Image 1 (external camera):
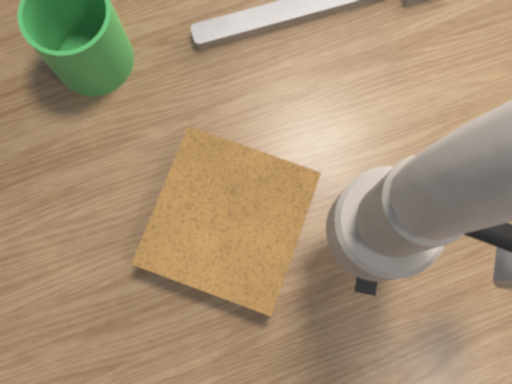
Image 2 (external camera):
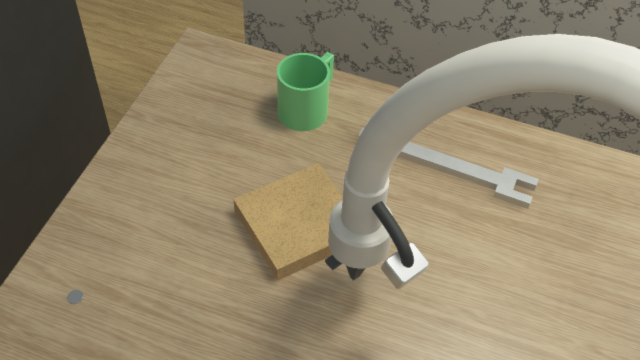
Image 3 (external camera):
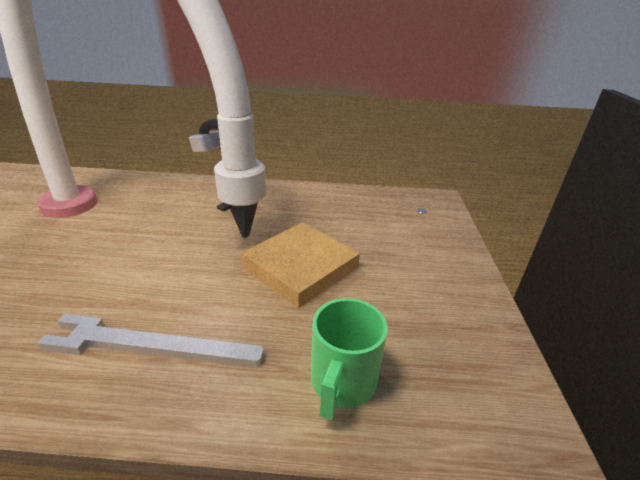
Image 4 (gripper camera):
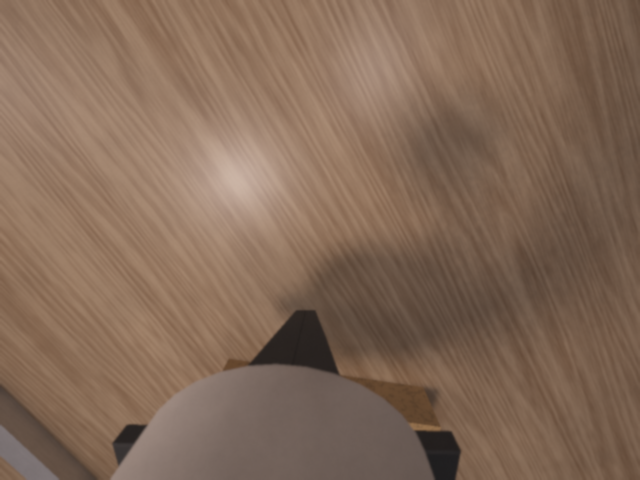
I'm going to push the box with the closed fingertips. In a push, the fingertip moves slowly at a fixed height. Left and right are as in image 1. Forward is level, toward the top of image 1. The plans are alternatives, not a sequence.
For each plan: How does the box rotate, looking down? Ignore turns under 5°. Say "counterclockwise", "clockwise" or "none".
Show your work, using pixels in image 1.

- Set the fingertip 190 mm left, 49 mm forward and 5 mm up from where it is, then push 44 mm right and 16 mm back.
Center of mass: (228, 220)
Path: (129, 183) to (180, 202)
The line of the push goes through the center of mass.
That leaves almost no lever to turn it.
Answer: none

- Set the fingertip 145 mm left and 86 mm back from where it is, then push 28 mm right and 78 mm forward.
Center of mass: (228, 220)
Path: (179, 348) to (216, 251)
Looking along the push, its line passes 1 mm left of the center of mass.
That leaves almost no lever to turn it.
Answer: none

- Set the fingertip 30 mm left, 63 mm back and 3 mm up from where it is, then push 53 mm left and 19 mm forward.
Center of mass: (228, 220)
Path: (322, 319) to (256, 294)
Looking along the push, its line passes 50 mm left of the center of mass.
Pushing on the left turns it clockwise.
Answer: clockwise

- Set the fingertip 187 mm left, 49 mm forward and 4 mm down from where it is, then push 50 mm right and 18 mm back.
Center of mass: (228, 220)
Path: (135, 185) to (192, 206)
Looking along the push, its line passes 1 mm left of the center of mass.
That leaves almost no lever to turn it.
Answer: none

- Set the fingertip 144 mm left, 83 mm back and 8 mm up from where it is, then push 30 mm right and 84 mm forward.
Center of mass: (228, 220)
Path: (179, 345) to (219, 240)
Looking along the push, its line passes 1 mm left of the center of mass.
That leaves almost no lever to turn it.
Answer: none

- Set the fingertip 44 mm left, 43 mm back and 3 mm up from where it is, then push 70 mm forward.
Center of mass: (228, 220)
Path: (304, 294) to (303, 209)
Looking along the push, its line passes 63 mm right of the center of mass.
Pushing on the right turns it counterclockwise.
Answer: counterclockwise
